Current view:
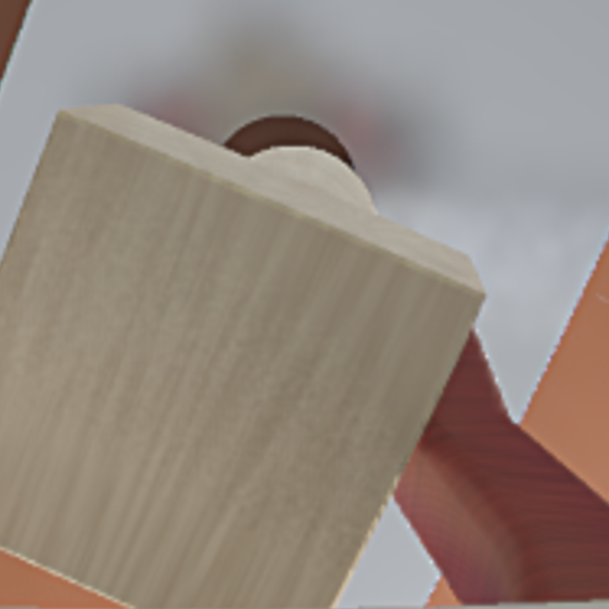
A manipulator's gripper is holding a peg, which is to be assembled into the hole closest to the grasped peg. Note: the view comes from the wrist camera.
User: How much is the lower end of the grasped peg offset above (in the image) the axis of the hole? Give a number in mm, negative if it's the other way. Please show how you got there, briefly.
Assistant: Leading end at [293, 229], hole at [283, 189]
Gap along the axis ≈ 42.0 mm
Pushed straight in, it lands at [291, 193]
Its miss has a component of 3.4 px toward the bottom of the picture
Scale that way ≈ 4.44 px/mm
Offset = 3.4 / 4.44 = 0.8 mm
Final answer: -0.8
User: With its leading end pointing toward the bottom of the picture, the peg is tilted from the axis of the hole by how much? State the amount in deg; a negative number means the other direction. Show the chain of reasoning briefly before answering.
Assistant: Leading end at [293, 229]
50 mm back along its center line: [269, 268]
If it were straight, that would be at [297, 293]
The difference has a component of 24.3 px toward the top of the picture
At about 6.41 px/mm, that's 24.3 / 6.41 = 3.8 mm
Its back end leans asin(3.8 / 50) = 4° that way, so its leading end points toward the bottom of the picture
Final answer: 4
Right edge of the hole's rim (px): [357, 191]
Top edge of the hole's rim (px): [284, 115]
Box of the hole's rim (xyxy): [208, 115, 357, 262]
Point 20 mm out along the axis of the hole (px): [283, 205]
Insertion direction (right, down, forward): [0.07, -0.29, 0.95]
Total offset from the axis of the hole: 2.0 mm
